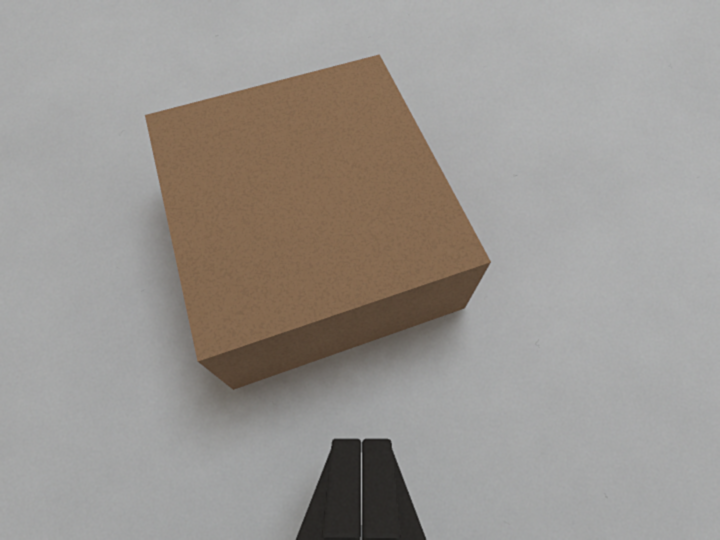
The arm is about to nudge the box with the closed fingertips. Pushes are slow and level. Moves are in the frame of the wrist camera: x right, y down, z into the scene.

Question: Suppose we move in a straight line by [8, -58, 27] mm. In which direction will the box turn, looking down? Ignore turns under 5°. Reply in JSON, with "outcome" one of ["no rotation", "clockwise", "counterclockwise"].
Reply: {"outcome": "counterclockwise"}
